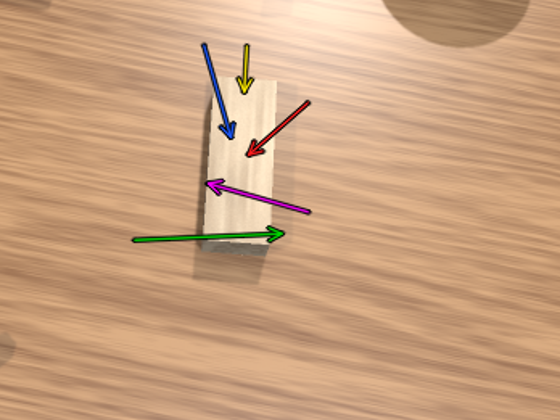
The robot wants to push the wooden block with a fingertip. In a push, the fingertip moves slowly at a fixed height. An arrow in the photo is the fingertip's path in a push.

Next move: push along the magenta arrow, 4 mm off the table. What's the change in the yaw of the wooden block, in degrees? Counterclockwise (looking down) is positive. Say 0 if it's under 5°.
-53
